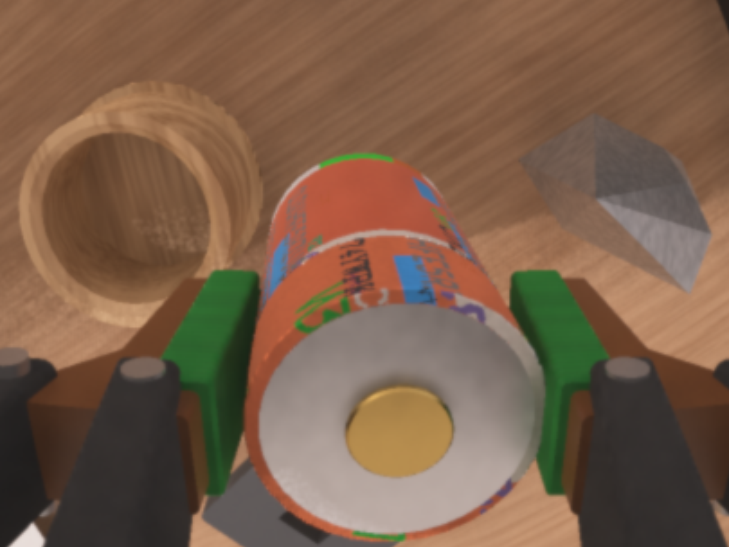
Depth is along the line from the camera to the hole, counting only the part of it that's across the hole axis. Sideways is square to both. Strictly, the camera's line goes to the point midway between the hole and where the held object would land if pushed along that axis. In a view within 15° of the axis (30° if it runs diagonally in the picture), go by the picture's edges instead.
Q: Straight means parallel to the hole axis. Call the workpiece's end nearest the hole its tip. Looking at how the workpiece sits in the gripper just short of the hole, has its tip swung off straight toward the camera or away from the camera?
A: Its tip has swung 3° away from the camera.

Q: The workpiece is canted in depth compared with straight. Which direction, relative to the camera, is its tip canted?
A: Away from the camera

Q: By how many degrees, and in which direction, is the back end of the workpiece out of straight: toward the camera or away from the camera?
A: 3°, toward the camera

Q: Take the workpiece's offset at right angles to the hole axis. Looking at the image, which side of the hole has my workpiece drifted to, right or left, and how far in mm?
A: Right, 40.3 mm

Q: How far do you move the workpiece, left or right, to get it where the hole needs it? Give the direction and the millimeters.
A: 40.3 mm left

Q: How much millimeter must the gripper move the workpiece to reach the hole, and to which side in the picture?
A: 40.3 mm to the left

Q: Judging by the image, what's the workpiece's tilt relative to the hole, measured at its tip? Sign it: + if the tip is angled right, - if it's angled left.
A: -4°

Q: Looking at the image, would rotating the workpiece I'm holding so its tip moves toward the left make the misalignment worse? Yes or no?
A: Yes

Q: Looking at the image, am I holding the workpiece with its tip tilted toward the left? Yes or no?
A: Yes
